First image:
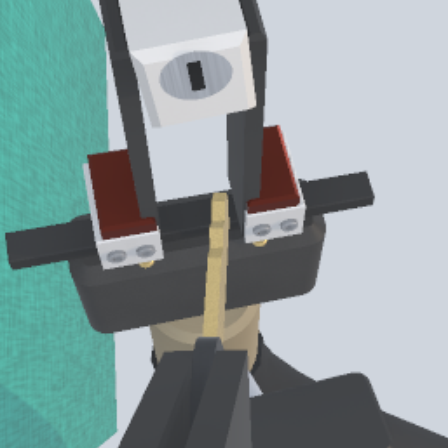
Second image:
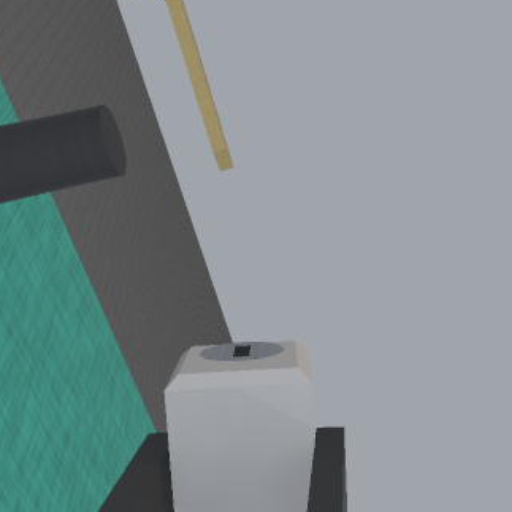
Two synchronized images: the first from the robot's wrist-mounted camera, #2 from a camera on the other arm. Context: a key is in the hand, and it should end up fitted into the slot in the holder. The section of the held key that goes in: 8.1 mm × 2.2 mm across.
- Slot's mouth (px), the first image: (196, 76)
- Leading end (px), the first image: (220, 196)
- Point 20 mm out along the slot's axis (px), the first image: (216, 160)
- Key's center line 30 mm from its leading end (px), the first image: (212, 356)
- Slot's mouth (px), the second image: (242, 351)
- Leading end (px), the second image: (226, 169)
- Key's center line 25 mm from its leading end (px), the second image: (179, 16)
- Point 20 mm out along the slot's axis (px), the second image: (234, 232)
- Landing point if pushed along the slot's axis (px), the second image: (238, 346)
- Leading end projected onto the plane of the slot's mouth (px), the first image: (189, 64)
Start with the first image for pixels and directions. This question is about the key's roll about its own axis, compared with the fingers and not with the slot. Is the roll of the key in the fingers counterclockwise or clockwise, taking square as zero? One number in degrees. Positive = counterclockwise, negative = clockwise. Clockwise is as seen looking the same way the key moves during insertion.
0
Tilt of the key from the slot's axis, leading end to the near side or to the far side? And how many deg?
Far side, 1°
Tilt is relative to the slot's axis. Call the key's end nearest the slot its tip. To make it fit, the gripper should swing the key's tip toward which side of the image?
Left
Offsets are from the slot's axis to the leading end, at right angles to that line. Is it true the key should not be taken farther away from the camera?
No
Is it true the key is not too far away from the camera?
Yes
